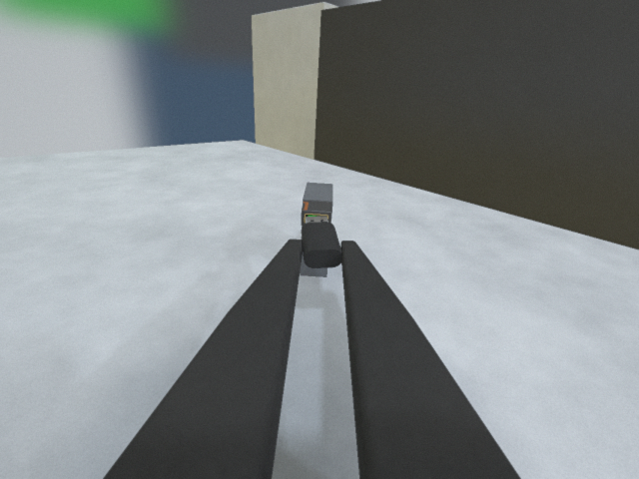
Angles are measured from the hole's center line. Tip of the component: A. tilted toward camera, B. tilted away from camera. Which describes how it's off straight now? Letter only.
A

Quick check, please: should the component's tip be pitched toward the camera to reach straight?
No

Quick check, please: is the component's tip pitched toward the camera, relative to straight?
Yes

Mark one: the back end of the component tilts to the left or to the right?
right
